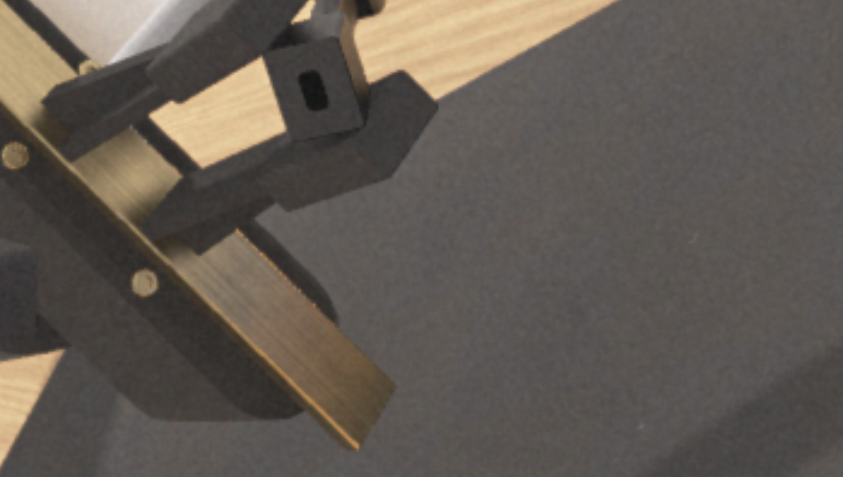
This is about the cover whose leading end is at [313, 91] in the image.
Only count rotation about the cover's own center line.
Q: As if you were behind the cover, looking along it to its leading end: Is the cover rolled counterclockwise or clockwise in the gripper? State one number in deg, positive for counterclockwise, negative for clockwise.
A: 28
